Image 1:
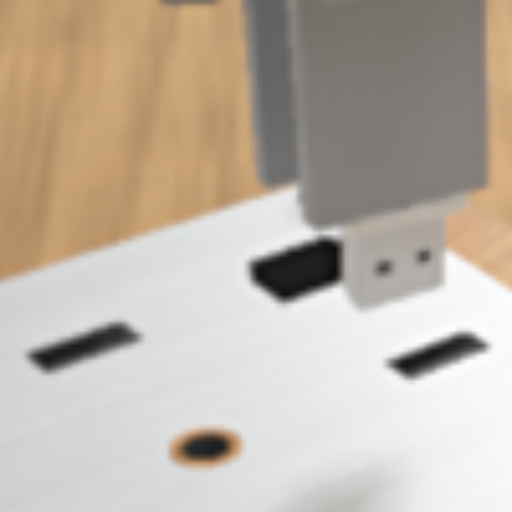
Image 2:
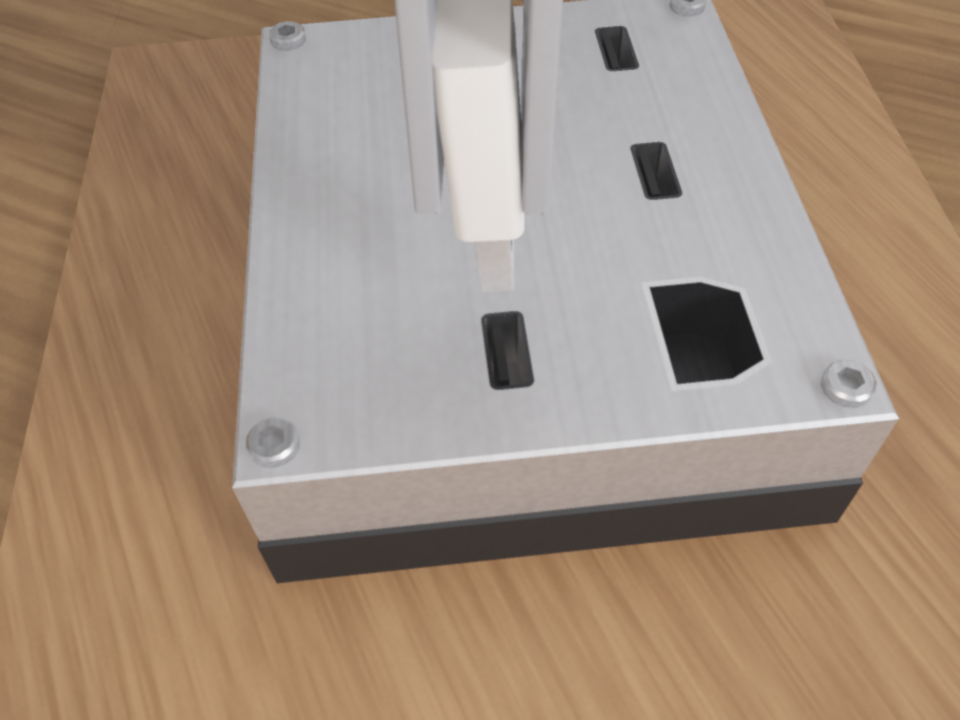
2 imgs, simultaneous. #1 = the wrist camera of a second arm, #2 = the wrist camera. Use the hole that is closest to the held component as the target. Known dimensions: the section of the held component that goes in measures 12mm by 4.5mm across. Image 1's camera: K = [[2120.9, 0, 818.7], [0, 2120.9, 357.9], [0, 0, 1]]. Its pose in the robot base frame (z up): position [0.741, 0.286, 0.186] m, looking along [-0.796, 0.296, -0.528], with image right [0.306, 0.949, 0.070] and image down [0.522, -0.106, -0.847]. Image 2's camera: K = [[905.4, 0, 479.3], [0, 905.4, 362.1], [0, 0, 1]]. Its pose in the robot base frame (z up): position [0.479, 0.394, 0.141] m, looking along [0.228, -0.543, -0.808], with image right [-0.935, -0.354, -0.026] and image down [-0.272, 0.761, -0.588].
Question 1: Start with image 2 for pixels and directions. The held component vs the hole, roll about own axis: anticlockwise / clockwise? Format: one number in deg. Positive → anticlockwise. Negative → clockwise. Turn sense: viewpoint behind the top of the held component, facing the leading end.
-7
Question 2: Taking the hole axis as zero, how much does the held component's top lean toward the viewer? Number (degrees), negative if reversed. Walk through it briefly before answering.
If it were straight, the held component would be seen about 43° from end-on
It's seen about 43° from end-on
Its top leans 43 - 43 = 0°
So: 0
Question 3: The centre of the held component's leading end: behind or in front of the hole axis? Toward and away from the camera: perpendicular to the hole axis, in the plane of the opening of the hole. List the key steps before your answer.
Image 2: leading end at (497, 259), hole at (506, 349)
Image 1: leading end at (395, 292), hole at (438, 354)
Let g be the gap along the axis, d the offset away from image 2's camera, and s the offset to the right in image 2
s ≈ -1.2 mm
In image 2 it looks 12.3 mm out along the axis: 0.6 g + 0.8 d + 0.01 s = 12.3
In image 1 it looks 7.9 mm out along the axis: 0.85 g - 0.25 d + 0.47 s = 7.9
Solving: g = 11.9 mm, d = 6.5 mm
So: behind
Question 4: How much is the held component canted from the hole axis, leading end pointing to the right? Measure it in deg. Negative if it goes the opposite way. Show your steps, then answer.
Leading end at (497, 259)
30 mm back along its center line: (478, 73)
If it were straight, that would be at (494, 74)
The difference has a component of 16.7 px to the left
At about 9.06 px/mm, that's 16.7 / 9.06 = 1.8 mm
Its top leans asin(1.8 / 30) = 3° that way, so its leading end points to the right
So: 3
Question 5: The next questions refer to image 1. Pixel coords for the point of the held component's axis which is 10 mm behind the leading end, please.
(394, 224)
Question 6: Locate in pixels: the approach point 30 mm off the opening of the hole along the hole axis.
(432, 147)
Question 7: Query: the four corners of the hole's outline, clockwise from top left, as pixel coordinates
(386, 362), (466, 331), (489, 346), (410, 379)
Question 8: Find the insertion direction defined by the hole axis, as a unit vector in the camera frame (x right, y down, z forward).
[-0.07, 0.85, 0.53]
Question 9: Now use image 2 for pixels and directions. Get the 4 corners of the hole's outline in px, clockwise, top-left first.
(484, 317), (518, 313), (530, 383), (494, 387)
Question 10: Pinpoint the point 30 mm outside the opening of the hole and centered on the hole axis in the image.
(506, 195)
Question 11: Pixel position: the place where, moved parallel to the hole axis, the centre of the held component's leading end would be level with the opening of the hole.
(498, 314)
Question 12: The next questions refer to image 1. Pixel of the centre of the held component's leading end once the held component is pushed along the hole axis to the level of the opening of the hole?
(399, 372)
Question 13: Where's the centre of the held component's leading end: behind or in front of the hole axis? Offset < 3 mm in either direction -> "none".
in front
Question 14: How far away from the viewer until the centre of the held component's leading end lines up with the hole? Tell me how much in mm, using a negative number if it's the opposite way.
4.1
